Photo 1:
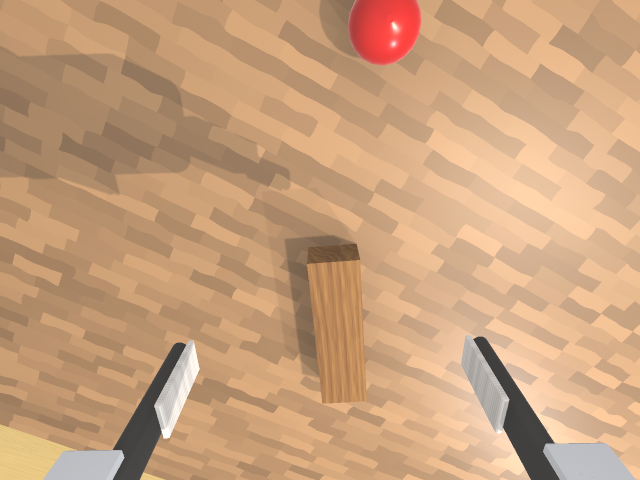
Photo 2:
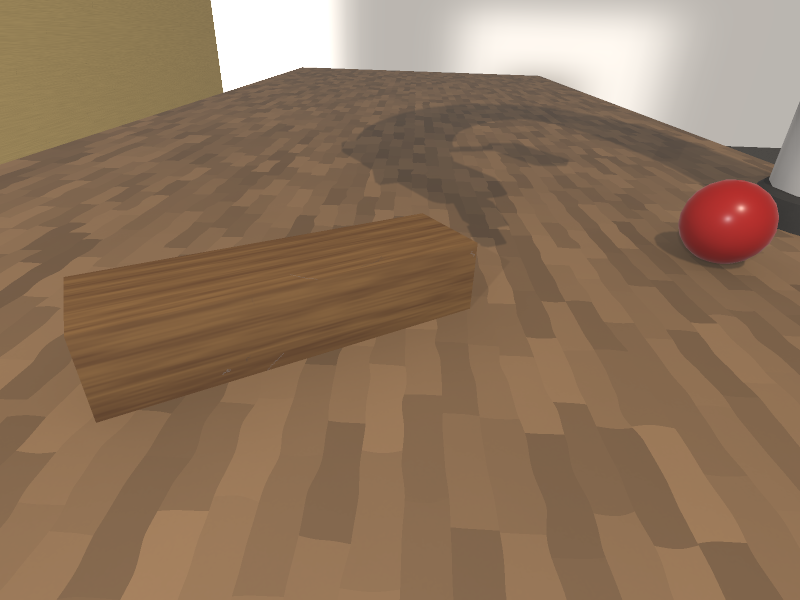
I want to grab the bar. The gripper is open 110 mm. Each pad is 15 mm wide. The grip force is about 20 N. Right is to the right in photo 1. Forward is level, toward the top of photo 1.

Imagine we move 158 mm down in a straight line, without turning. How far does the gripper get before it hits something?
About 140 mm
